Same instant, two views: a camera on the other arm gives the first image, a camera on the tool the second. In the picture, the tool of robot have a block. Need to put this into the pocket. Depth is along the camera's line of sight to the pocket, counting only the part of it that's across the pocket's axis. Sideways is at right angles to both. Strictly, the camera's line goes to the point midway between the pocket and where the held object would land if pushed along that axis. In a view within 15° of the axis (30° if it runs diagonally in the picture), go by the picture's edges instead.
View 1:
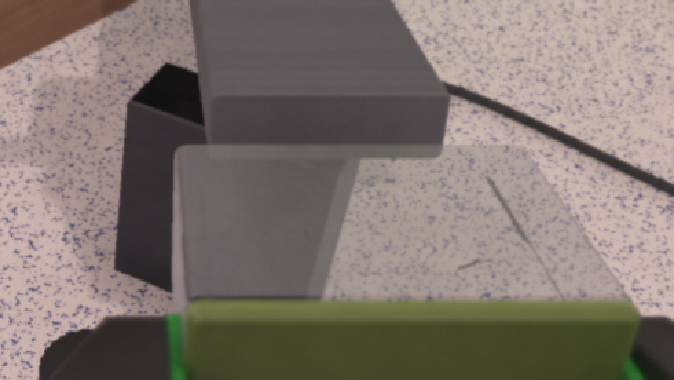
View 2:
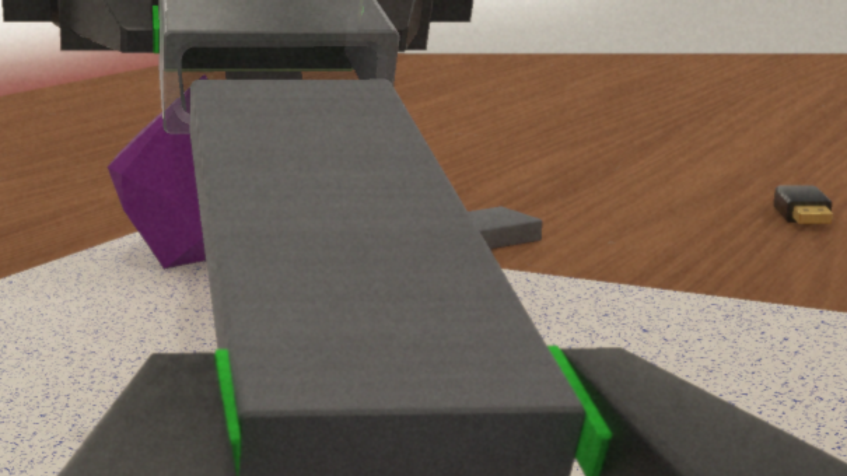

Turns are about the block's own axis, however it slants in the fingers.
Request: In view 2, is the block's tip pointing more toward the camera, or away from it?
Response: Away
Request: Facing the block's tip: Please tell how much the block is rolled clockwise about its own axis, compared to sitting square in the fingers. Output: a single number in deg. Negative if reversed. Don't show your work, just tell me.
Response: 0
